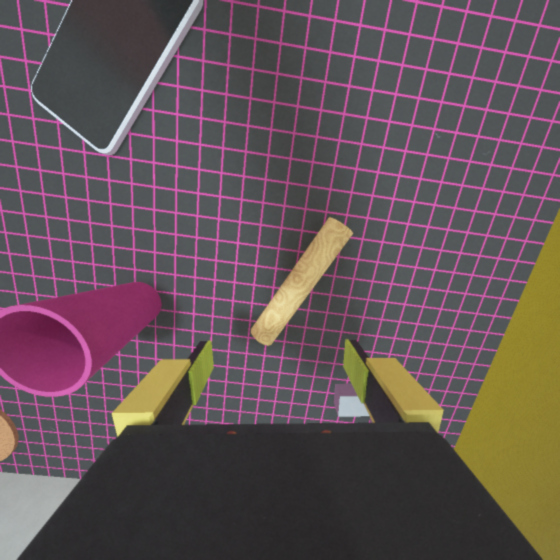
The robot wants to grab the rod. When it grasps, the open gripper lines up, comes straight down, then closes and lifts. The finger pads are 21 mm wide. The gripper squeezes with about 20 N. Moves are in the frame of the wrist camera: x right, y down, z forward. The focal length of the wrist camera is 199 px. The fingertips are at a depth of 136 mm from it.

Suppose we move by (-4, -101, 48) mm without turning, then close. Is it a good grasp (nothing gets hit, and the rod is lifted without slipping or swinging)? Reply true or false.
false

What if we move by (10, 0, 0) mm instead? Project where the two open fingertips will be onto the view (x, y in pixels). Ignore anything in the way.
(226, 353) and (357, 352)

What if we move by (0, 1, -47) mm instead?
(177, 393) and (377, 392)

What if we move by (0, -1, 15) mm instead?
(219, 345) and (337, 344)

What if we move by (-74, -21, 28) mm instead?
(134, 315) and (244, 314)
